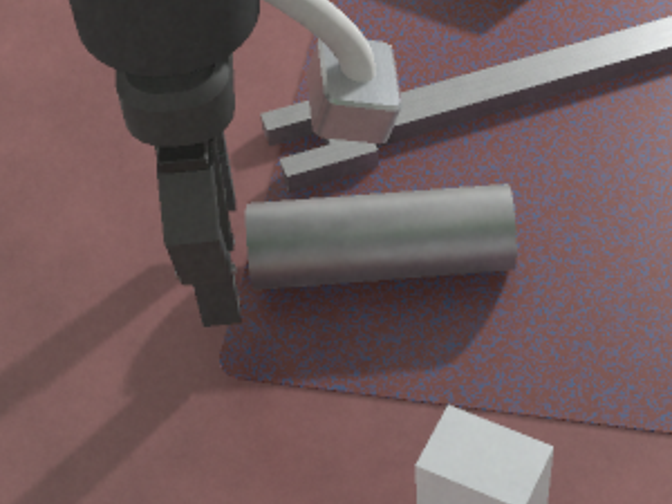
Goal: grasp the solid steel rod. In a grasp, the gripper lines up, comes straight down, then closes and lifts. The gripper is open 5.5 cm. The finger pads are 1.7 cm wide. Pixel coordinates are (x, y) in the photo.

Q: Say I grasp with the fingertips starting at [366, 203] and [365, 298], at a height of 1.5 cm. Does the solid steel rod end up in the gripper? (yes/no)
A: yes
